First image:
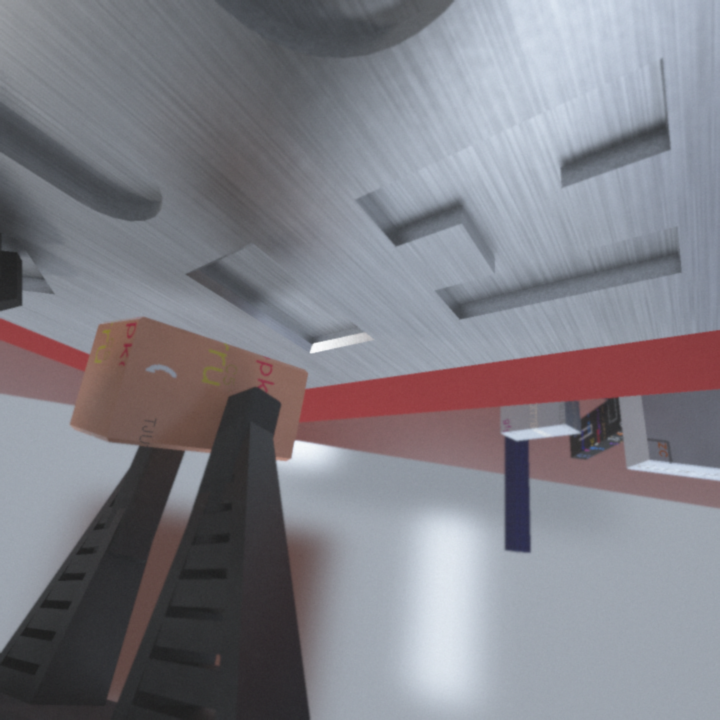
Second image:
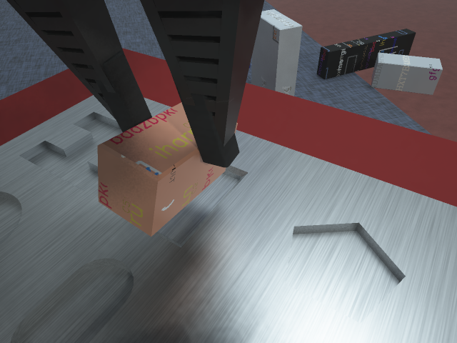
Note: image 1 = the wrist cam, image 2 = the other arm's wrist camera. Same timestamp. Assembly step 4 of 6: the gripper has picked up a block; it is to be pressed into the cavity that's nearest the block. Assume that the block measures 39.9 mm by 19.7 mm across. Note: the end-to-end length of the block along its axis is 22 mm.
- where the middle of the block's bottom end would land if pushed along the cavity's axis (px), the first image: x=233, y=281

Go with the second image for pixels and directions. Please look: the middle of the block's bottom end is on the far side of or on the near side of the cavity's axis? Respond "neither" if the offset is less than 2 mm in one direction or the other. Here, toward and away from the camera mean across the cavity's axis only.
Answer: near side

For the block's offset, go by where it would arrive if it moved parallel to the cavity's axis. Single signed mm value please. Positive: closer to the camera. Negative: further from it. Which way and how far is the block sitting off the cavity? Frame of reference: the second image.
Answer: 12.8
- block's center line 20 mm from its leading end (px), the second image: x=175, y=135
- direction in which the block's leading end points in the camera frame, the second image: [-0.21, 0.76, 0.61]
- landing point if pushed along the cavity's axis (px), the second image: x=174, y=222
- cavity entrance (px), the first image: x=287, y=309
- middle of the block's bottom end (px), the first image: x=213, y=347
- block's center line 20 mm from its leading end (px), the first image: x=191, y=438
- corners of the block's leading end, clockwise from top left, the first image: x=105, y=321, x=143, y=316, x=304, y=369, x=258, y=367
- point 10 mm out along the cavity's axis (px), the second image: x=189, y=174

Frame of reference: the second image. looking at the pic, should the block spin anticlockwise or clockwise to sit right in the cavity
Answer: clockwise

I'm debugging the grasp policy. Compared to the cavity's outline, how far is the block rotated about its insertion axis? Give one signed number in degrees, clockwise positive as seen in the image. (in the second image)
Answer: -1.7°
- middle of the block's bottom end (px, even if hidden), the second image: x=168, y=186

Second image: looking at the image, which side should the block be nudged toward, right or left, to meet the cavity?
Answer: right

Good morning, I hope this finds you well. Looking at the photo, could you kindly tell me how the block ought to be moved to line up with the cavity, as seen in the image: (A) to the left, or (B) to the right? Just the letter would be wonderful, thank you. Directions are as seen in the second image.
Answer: B
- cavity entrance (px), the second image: x=192, y=194
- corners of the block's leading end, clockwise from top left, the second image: x=102, y=203, x=180, y=150, x=221, y=172, x=150, y=235
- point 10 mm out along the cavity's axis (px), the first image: x=278, y=344
